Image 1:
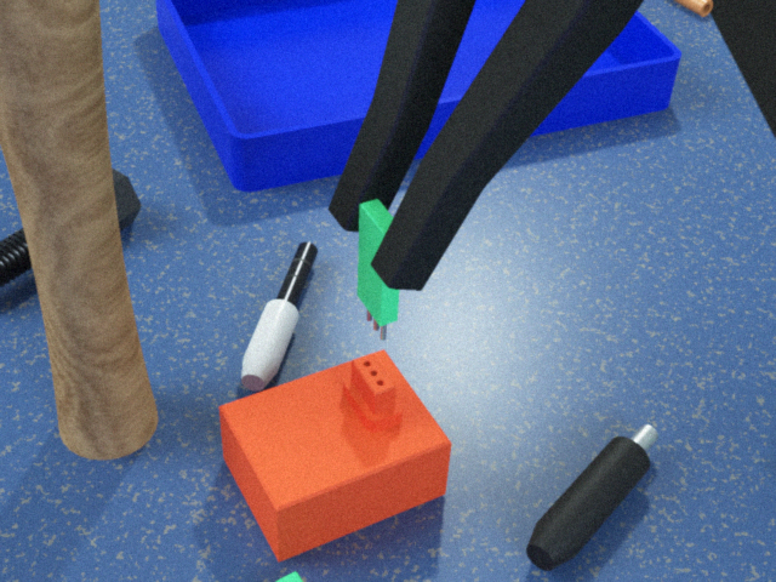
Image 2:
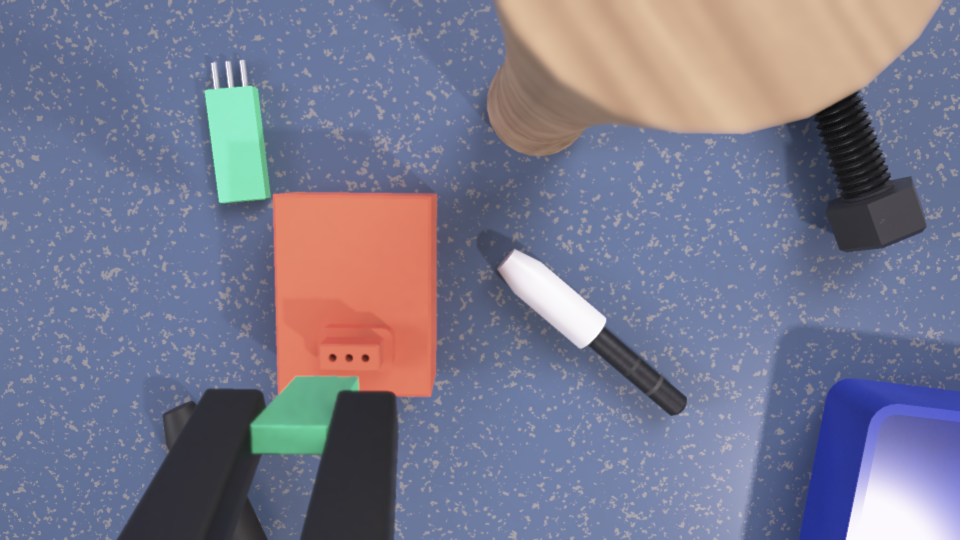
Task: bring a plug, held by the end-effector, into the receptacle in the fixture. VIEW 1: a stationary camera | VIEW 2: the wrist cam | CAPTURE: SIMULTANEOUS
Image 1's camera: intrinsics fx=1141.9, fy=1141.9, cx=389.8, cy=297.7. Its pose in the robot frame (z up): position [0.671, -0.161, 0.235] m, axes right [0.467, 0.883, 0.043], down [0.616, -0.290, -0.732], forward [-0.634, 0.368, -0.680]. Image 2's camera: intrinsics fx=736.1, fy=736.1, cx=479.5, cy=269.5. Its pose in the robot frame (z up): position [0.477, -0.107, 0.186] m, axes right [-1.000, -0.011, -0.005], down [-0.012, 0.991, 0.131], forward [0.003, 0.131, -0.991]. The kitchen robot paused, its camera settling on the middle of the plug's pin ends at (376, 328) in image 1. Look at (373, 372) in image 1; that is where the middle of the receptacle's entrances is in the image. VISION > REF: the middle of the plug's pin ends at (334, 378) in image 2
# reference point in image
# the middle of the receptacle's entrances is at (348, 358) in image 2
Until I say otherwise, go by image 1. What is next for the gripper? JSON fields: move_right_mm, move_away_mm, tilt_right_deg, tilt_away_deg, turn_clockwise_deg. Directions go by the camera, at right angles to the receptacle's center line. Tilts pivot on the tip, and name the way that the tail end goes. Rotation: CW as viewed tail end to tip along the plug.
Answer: {"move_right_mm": -0.1, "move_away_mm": -0.1, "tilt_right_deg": 0, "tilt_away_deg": 0, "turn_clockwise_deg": 0}
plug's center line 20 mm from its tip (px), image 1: (379, 264)
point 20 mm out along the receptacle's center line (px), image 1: (376, 313)
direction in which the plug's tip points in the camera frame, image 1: [-0.04, 0.73, 0.68]
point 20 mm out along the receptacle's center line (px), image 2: (329, 385)
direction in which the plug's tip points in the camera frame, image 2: [0.00, -0.13, 0.99]
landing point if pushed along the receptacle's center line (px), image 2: (348, 358)
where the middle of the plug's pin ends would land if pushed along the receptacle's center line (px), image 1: (374, 372)
